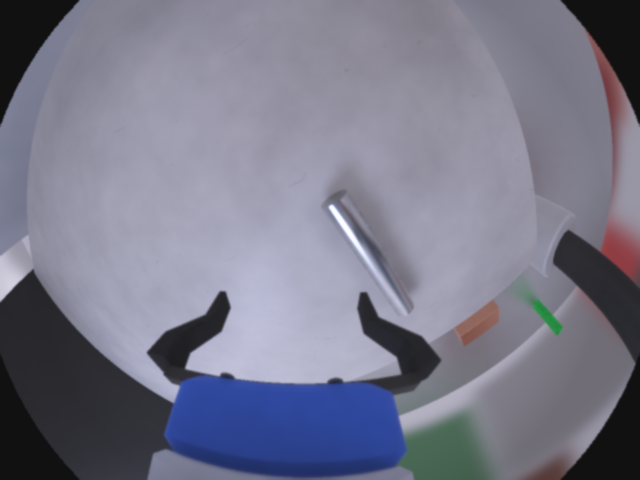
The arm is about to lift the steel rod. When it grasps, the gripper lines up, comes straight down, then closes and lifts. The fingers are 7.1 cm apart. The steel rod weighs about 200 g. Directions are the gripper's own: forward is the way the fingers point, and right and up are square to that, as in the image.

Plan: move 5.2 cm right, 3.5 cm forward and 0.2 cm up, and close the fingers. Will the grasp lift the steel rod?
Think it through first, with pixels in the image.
Open fingertips: (320, 263) and (417, 261)
Their height above the table: 0.6 cm
Way in: clear.
The fingers overlap it by 1.2 cm from their tips.
Width at the pads: 2.8 cm
Once gripped, the pads press on it head-on.
Weight: about 200 g
Center of mass: (377, 264), 0.1 cm horizontally from the middle of where it's gripped
The pads can hold that.
Answer: Yes

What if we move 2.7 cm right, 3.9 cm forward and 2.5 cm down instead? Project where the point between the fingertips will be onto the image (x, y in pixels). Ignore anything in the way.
(333, 290)

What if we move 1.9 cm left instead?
(256, 301)

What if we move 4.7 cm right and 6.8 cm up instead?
(402, 172)

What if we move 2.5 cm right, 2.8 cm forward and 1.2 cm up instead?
(334, 256)

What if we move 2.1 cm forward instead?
(294, 279)

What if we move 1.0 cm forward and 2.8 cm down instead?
(295, 322)

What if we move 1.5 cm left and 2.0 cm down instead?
(268, 326)
